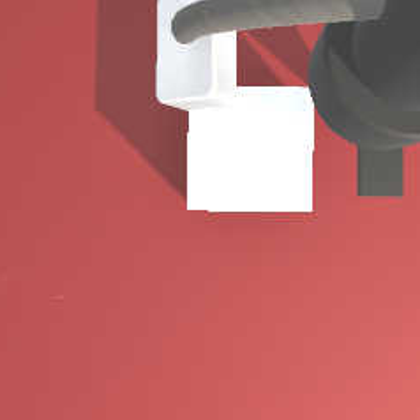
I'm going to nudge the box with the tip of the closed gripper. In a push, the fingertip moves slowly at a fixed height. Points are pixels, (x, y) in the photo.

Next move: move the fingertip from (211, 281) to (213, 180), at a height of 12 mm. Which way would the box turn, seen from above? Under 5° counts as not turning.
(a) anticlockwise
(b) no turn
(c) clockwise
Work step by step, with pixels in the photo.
In the photo, it goes mostly up.
The center of mass is at (248, 152).
The push's line passes left of the center of mass.
Pushing up, left of the center of mass, turns it clockwise.
Answer: c
